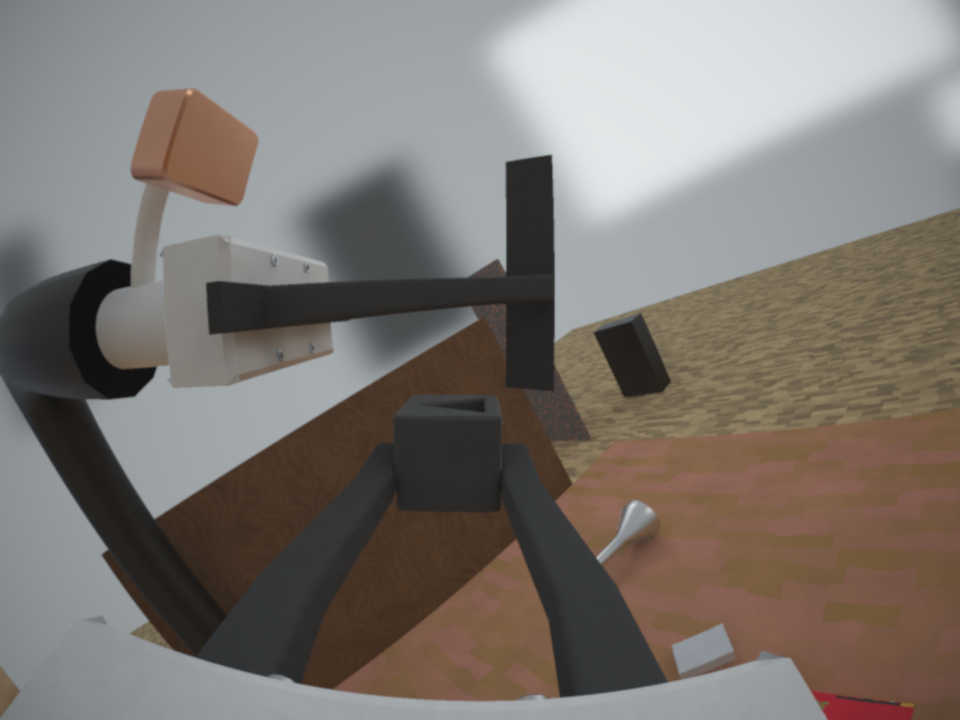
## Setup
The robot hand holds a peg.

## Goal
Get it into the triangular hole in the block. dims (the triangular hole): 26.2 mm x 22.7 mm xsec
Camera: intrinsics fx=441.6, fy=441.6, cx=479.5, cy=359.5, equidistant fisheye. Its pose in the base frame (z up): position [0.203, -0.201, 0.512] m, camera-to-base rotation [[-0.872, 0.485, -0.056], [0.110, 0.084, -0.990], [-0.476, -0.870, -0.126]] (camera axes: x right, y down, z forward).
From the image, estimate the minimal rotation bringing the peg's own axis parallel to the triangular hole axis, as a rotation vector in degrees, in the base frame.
[0, 0, 0]

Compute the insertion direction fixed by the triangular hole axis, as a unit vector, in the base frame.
[0.48, 0.00, -0.88]

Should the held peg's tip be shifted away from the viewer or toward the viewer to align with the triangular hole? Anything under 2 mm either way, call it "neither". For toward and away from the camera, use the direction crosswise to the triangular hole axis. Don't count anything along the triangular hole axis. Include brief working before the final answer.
Leading end at (535, 387), triangular hole at (462, 404)
Gap along the axis ≈ 1.8 mm
Pushed straight in, it lands at (535, 391)
Its miss has a component of 13.1 px away from the viewer
Scale that way ≈ 0.44 px/mm
Offset = 13.1 / 0.44 = 29.8 mm
Answer: Toward

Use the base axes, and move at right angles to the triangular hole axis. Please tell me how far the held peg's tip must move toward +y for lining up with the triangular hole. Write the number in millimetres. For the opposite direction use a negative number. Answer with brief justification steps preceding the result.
Move to the right ≈ -27.3 mm, along [-0.87, 0.16, -0.47]
Move away from the viewer ≈ -29.6 mm, along [-0.14, -0.99, -0.08]
y: -27.3 × 0.16 + -29.6 × -0.99 = 24.9 mm
Answer: 24.9

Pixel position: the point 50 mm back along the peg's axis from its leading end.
(536, 265)

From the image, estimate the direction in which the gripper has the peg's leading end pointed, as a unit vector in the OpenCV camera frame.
[0.00, 1.00, 0.09]

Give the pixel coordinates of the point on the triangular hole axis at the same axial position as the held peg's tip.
(462, 399)
